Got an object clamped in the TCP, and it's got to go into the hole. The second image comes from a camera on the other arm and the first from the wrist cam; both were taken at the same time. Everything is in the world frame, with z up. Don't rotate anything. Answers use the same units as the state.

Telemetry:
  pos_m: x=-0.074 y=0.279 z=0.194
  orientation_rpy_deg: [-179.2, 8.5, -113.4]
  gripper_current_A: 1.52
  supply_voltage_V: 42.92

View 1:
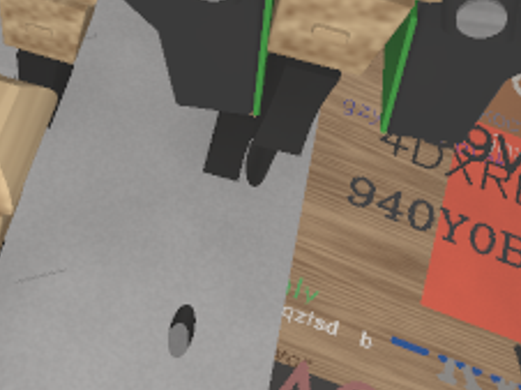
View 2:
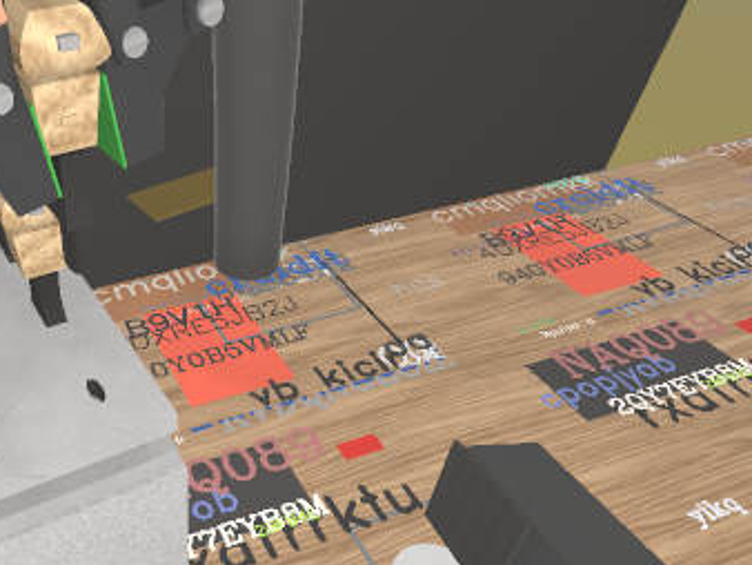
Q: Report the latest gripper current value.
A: 1.52 A
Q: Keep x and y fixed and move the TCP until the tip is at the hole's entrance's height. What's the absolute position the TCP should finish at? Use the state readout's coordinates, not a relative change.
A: x=-0.074 y=0.279 z=0.166
